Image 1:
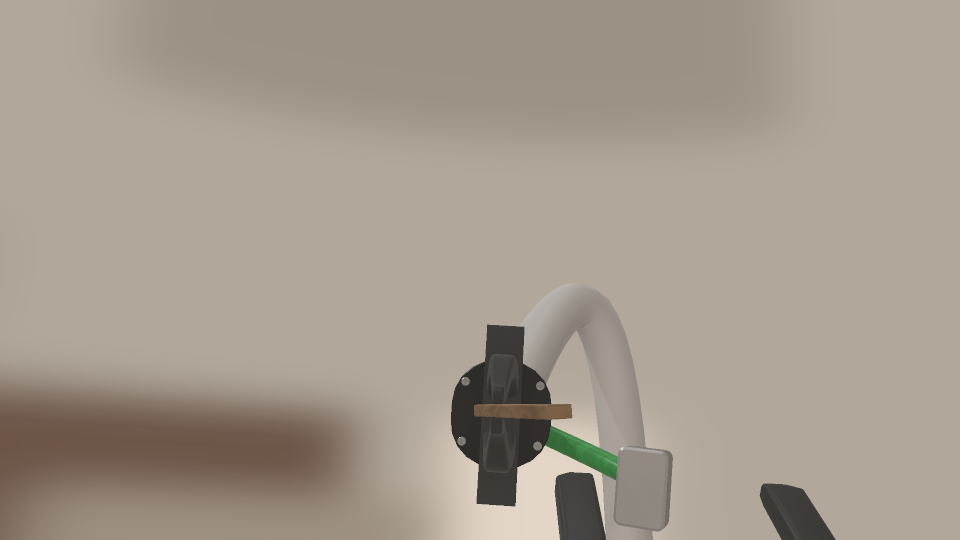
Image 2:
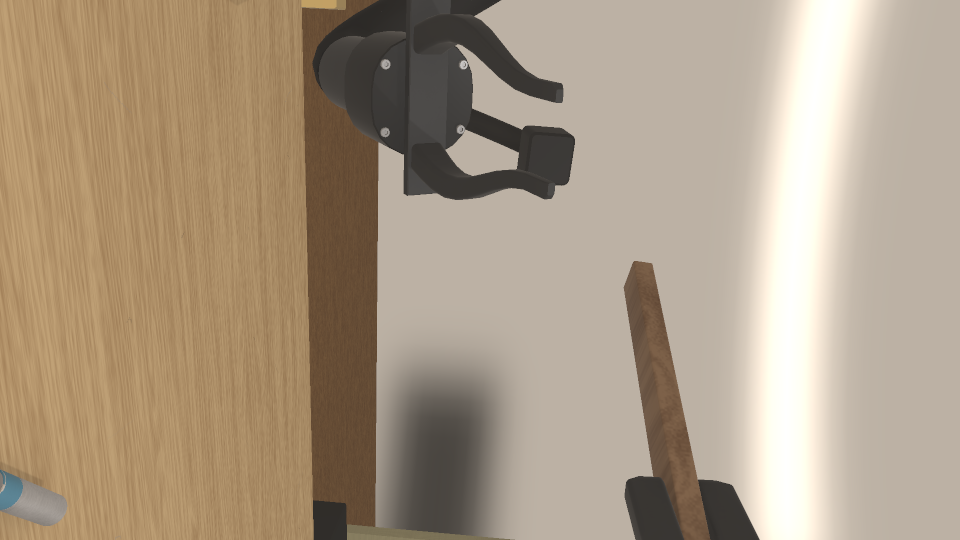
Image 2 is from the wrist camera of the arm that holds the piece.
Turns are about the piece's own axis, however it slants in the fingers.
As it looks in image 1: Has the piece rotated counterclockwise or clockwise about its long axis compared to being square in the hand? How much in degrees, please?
counterclockwise, 7 degrees
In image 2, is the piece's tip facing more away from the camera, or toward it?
away
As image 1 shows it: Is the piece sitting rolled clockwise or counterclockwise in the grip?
counterclockwise
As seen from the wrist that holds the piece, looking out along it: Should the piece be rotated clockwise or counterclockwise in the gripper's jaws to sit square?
counterclockwise
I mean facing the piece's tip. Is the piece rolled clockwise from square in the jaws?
no
